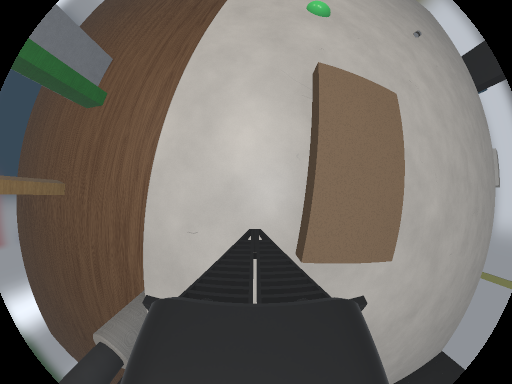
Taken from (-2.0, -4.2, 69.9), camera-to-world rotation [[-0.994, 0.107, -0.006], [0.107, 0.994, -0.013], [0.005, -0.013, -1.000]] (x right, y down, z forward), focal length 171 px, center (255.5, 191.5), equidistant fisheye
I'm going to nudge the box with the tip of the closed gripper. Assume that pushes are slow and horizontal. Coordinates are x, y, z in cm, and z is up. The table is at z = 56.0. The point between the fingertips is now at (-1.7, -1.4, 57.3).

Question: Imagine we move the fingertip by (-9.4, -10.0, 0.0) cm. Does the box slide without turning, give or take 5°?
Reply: No.
